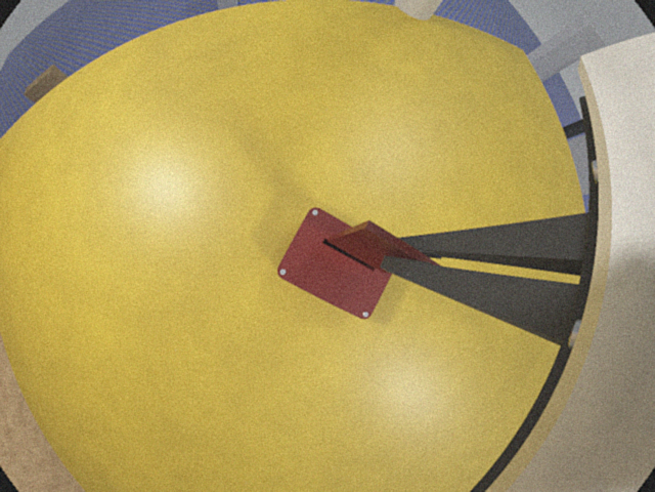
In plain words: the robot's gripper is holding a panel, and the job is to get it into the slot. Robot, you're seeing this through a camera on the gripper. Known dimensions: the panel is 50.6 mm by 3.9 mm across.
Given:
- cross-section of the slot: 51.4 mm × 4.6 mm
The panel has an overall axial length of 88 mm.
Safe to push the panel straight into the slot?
Yes. It's lined up and straight, so guide it straight in.
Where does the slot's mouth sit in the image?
x=349, y=255
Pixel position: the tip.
x=356, y=254
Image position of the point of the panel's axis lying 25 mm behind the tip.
x=367, y=254
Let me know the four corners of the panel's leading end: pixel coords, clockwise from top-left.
x=329, y=236, x=384, y=267, x=382, y=272, x=327, y=241
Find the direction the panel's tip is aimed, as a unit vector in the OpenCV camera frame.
[-0.18, 0.03, 0.98]
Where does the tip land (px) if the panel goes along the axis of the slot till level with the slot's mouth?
x=350, y=254
